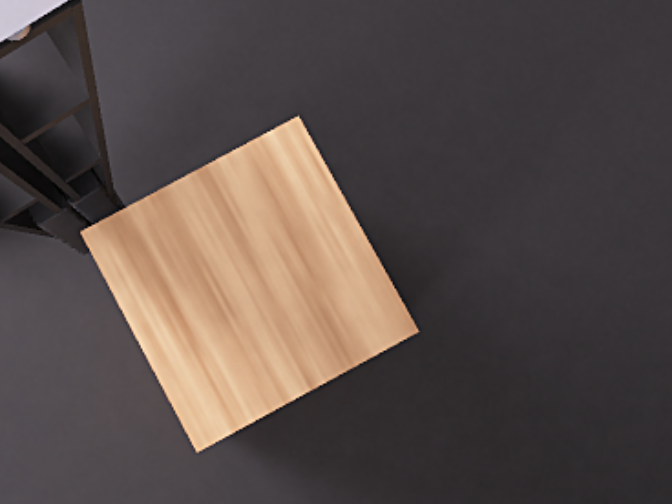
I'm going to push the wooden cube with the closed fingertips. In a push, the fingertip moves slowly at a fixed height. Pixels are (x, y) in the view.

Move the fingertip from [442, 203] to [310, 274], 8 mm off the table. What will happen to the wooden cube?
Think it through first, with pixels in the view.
In the view, it goes mostly left.
The center of mass is at [253, 297]. Projected to the push's height, it's at [255, 306].
The push's line passes through the center of mass.
Pushing left, through the center of mass, slides it with almost no turn.
Answer: It slides along with almost no turn.
